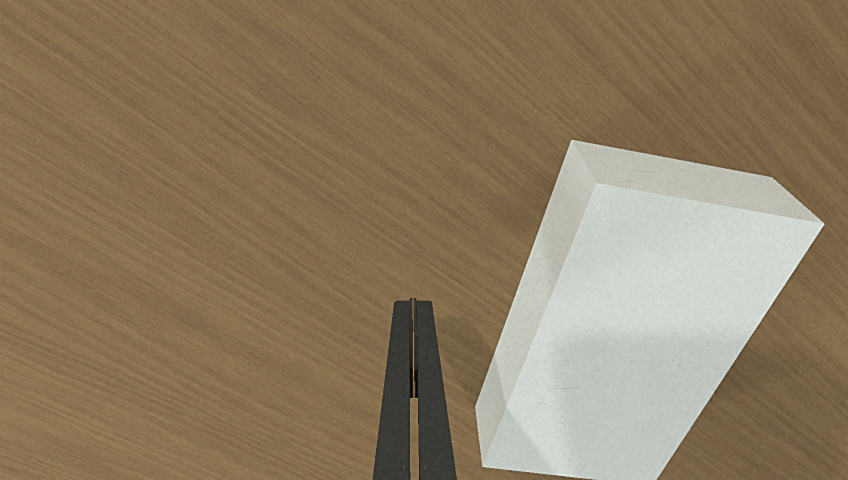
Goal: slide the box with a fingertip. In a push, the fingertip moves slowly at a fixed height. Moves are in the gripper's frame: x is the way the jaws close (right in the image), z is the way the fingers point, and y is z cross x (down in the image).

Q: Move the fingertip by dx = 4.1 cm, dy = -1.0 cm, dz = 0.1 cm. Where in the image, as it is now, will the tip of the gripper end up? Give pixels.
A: (601, 273)

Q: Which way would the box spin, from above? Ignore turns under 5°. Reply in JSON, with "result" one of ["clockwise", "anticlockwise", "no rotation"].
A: {"result": "clockwise"}
